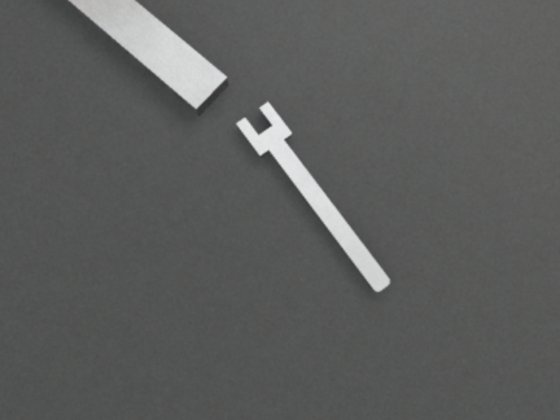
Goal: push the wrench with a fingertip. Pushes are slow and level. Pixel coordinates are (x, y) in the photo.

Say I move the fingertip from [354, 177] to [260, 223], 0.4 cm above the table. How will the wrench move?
It slides, and turns clockwise by about 35° (seen from above).
